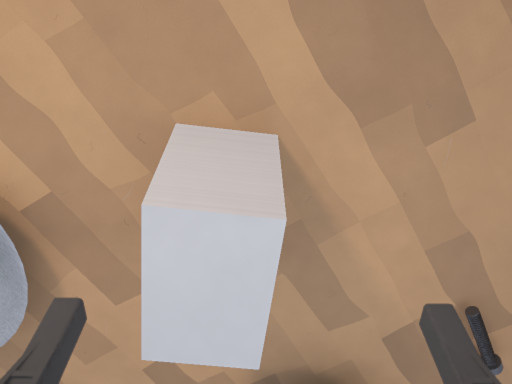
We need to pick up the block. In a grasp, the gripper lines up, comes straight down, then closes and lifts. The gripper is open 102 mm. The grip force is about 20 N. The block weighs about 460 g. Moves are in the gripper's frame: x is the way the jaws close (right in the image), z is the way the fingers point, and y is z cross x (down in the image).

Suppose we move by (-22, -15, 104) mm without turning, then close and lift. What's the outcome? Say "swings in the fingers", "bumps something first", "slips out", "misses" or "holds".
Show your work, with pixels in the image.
Open fingertips: (106, 132) and (315, 136)
Their height above the table: 44 mm
Way in: clear.
Between the pads: nothing. They close 8 mm to the side of it.
Answer: misses

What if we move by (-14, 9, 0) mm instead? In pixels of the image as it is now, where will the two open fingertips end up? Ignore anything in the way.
(44, 330) and (369, 335)

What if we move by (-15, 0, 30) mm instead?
(71, 248) and (353, 253)

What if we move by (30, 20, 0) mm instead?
(187, 355) and (499, 360)

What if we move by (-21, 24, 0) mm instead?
(34, 361) and (344, 366)

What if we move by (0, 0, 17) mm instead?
(102, 273) and (405, 278)

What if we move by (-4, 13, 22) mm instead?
(101, 291) and (385, 296)
